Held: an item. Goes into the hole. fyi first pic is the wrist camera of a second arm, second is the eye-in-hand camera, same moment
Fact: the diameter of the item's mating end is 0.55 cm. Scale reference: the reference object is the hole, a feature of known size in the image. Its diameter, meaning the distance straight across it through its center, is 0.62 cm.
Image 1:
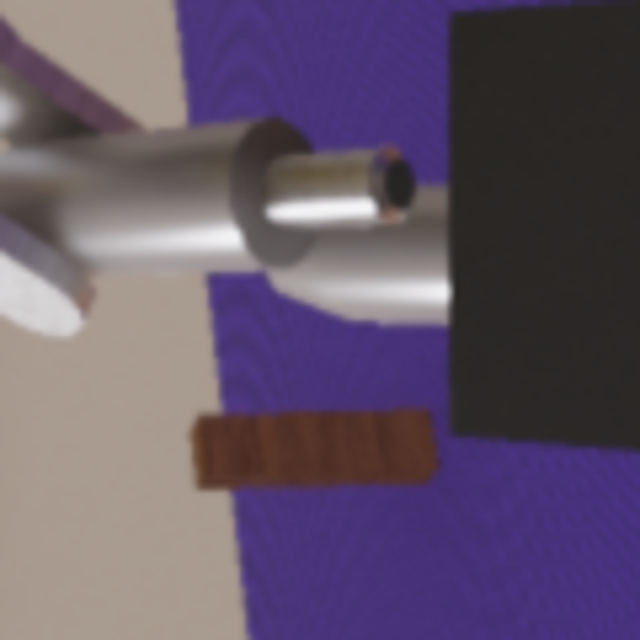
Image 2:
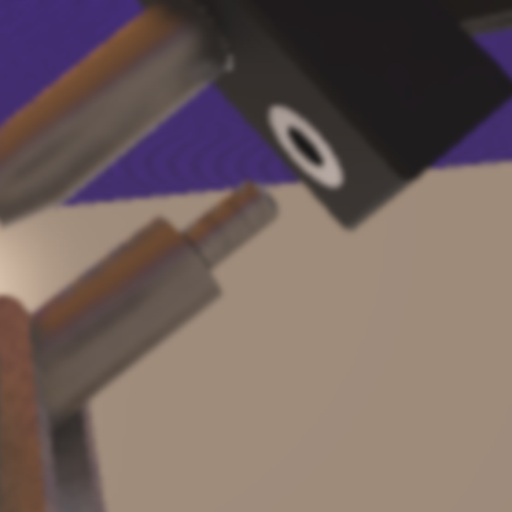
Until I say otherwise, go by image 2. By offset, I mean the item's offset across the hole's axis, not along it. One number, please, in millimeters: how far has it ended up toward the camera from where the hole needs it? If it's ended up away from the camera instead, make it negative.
+5 mm

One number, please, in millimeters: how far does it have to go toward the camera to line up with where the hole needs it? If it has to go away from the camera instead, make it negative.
-5 mm

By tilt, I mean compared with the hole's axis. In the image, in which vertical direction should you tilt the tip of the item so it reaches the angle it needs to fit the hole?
Up

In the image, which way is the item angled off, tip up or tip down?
Tip down

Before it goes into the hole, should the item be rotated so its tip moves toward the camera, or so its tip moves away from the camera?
It should be rotated so its tip moves away from the camera.

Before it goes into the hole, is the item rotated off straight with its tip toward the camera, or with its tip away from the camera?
It's rotated with its tip toward the camera.
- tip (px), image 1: (400, 185)
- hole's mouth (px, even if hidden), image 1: (526, 259)
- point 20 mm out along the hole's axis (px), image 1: (287, 256)
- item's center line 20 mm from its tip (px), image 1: (186, 199)
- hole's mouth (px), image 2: (305, 146)
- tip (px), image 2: (266, 195)
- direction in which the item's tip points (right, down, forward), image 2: [0.79, -0.61, 0.08]
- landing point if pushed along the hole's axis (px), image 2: (325, 146)
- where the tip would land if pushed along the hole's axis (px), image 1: (513, 183)

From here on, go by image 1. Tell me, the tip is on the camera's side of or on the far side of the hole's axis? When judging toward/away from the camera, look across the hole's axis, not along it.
camera's side
